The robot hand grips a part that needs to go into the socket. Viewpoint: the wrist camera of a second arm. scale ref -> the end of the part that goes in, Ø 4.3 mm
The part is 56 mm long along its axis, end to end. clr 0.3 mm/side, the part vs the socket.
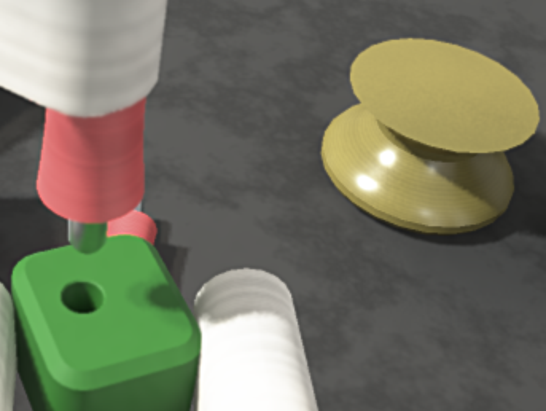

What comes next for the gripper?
It's lined up and straight, so push it straight in.
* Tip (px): x=87, y=242
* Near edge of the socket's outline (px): x=81, y=312
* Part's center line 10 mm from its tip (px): x=91, y=175
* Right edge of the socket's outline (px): x=104, y=297
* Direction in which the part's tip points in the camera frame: [-0.06, 0.74, 0.67]
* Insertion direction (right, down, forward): [-0.06, 0.74, 0.67]
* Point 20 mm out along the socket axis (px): x=91, y=167
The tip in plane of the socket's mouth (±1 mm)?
No
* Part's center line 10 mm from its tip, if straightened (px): x=91, y=175
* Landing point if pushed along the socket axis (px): x=83, y=296
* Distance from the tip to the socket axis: 0.0001 m
